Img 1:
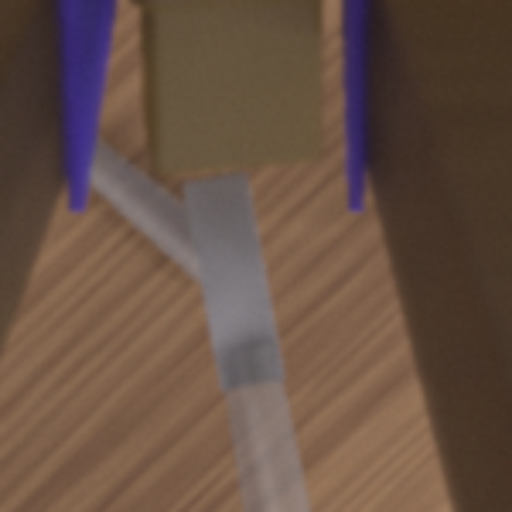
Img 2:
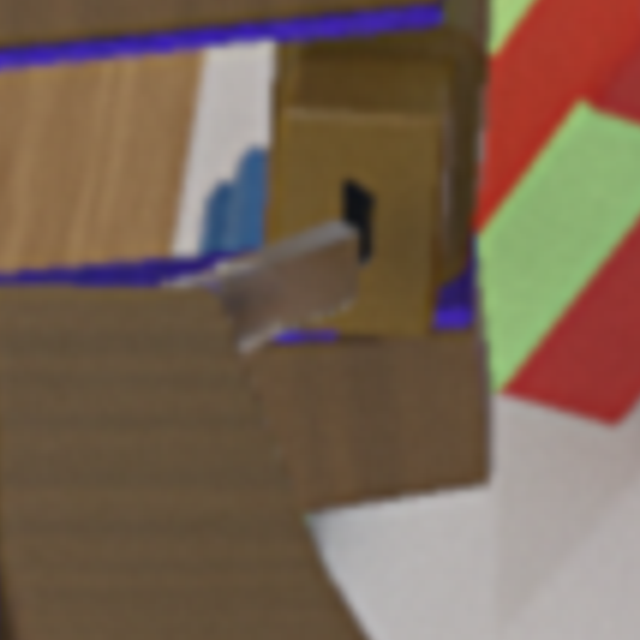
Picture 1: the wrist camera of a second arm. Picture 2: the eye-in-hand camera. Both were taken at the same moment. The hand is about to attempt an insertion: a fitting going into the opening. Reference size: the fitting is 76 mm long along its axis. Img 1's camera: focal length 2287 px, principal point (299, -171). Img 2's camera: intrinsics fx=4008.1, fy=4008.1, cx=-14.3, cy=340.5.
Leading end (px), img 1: (214, 175)
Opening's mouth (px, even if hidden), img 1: (231, 141)
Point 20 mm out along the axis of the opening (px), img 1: (235, 373)
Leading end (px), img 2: (348, 265)
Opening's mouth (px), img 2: (356, 226)
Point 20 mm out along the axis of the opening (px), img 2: (330, 348)
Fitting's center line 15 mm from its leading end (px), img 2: (237, 309)
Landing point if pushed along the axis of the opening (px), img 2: (351, 250)
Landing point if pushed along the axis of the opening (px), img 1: (214, 143)
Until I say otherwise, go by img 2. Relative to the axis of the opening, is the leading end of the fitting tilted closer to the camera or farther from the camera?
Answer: Farther
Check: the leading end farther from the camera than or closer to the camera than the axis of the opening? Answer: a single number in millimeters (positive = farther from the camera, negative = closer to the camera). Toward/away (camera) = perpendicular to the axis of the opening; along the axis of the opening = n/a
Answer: 1
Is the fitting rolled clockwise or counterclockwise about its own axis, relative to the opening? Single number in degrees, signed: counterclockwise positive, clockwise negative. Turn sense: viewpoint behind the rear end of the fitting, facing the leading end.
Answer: 6
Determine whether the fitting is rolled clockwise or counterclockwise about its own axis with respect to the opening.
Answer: Counterclockwise
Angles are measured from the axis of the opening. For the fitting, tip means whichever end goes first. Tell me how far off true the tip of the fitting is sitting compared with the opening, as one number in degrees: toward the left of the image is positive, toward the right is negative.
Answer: -19°
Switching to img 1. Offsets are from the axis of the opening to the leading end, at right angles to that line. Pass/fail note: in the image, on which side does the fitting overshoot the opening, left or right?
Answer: Left
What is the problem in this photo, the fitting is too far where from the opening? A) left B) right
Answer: A
